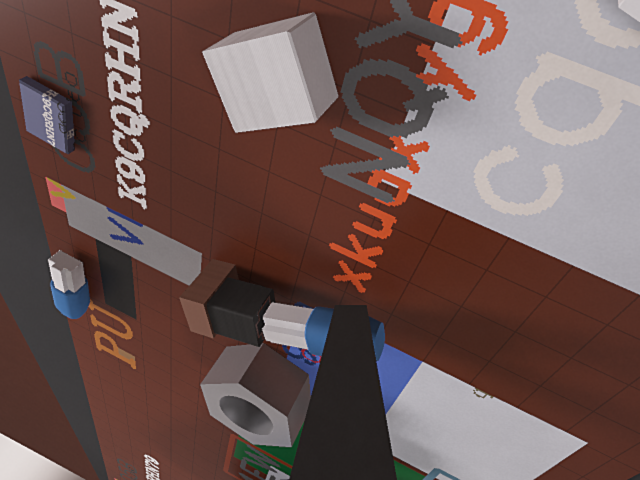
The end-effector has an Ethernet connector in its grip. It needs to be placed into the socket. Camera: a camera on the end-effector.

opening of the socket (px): (266, 318)
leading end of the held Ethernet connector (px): (271, 322)
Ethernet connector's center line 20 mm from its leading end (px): (328, 332)

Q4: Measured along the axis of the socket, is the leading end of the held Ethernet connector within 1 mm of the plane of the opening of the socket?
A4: no
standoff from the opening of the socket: 0.4 cm
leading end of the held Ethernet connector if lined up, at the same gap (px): (277, 321)
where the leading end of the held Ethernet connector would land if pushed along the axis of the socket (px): (259, 318)

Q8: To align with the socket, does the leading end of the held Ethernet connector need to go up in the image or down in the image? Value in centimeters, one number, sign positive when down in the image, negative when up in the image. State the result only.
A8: -0.1

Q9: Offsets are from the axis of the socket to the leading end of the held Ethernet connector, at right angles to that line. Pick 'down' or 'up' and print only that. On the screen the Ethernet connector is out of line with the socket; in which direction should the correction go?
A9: up

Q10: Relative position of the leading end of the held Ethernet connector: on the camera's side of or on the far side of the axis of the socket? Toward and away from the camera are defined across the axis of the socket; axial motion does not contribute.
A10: camera's side

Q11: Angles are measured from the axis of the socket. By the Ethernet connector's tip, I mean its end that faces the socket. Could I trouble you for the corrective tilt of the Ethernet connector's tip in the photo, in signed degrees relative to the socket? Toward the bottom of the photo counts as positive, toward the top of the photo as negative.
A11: -5°

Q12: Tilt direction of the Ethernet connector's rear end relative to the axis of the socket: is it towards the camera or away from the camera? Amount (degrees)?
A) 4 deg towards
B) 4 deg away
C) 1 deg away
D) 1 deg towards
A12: A

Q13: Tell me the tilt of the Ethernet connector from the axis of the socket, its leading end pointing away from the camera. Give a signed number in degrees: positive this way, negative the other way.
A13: 4
